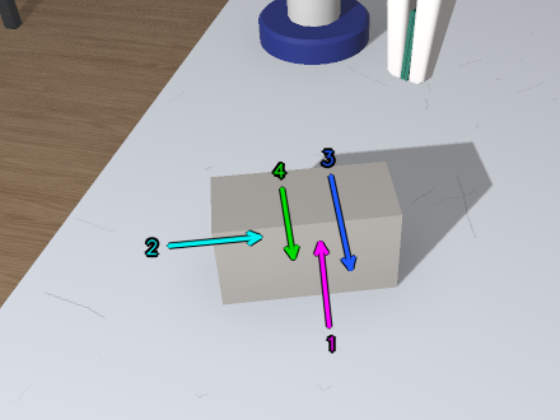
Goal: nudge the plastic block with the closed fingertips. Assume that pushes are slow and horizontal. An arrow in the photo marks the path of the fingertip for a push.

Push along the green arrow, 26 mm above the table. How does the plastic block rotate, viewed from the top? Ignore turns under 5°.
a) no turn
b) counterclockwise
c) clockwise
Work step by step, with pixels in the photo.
The push goes from [282, 188] to [293, 257].
In the photo, it goes mostly down.
The center of mass is at [304, 232].
The push's line passes left of the center of mass.
Pushing down, left of the center of mass, turns it counterclockwise.
Answer: b
